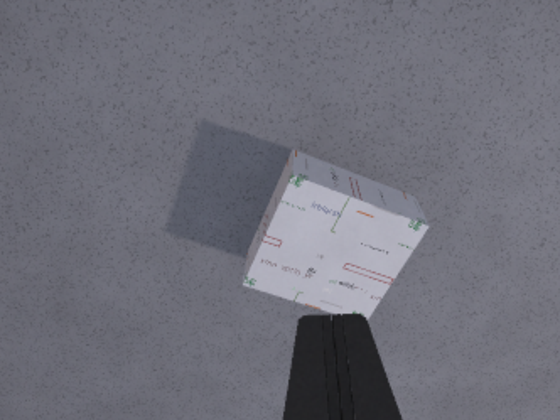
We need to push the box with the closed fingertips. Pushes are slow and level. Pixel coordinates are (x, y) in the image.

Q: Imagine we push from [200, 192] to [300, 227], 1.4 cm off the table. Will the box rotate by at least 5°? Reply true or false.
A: false

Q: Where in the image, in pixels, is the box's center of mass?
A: [330, 240]

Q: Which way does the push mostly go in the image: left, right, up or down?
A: right
